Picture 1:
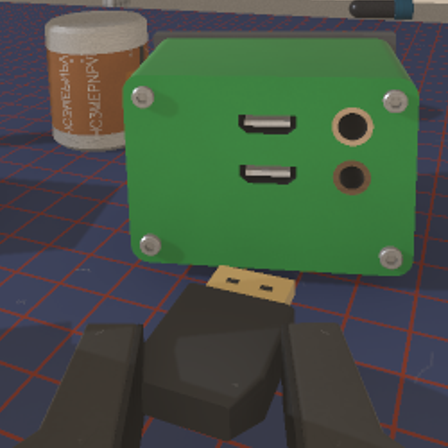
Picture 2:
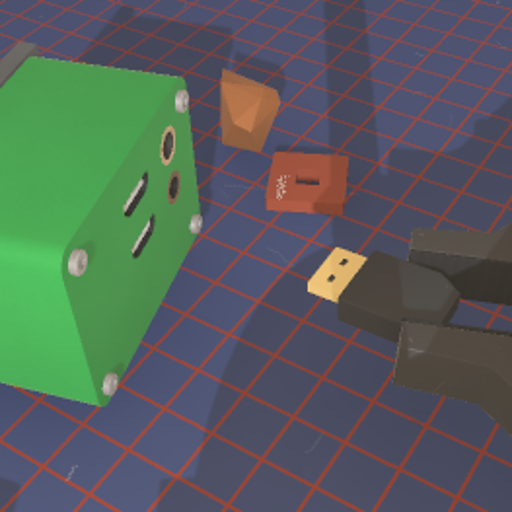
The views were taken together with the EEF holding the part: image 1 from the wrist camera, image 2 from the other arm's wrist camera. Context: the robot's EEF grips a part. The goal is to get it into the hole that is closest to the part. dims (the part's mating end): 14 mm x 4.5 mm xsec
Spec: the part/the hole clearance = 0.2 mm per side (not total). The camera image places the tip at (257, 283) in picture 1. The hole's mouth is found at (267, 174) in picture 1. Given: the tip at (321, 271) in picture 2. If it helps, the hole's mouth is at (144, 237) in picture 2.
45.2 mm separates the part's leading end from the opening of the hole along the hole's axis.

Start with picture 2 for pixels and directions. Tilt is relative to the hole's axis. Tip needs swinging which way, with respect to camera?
Toward the camera.
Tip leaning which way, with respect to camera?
Away from the camera.
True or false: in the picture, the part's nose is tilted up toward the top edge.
True
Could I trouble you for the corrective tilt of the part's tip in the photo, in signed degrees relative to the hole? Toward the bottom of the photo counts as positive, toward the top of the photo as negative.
+9°
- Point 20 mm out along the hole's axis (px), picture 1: (264, 214)
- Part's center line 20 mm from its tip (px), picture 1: (216, 354)
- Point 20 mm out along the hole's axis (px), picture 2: (220, 252)
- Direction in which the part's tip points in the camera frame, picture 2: [-0.85, -0.36, 0.39]
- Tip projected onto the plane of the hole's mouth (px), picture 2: (144, 238)
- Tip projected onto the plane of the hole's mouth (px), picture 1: (267, 174)
